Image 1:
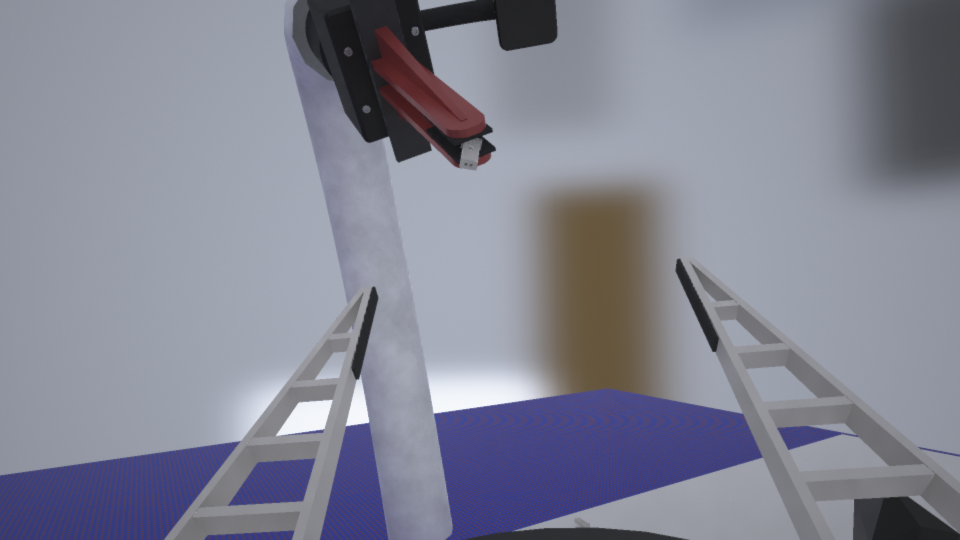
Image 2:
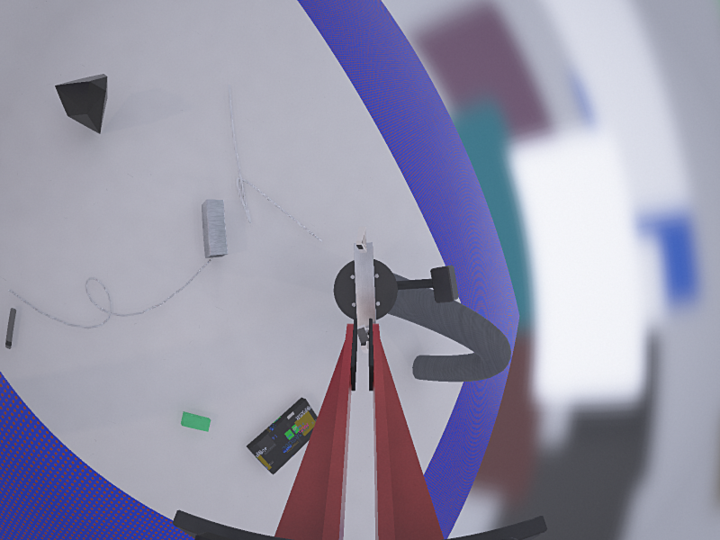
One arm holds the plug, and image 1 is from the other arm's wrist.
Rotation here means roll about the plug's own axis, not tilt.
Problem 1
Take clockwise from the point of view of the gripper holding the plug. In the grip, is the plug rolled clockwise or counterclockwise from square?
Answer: Counterclockwise

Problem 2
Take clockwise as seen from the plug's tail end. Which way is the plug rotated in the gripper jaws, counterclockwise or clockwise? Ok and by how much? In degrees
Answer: 19.7° counterclockwise

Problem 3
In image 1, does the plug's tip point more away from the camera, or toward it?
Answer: Toward

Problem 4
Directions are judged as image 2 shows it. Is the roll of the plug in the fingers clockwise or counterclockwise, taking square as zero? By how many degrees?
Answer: 19.7° counterclockwise

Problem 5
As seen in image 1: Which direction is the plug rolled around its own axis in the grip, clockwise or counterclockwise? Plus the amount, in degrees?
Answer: 19.7° clockwise
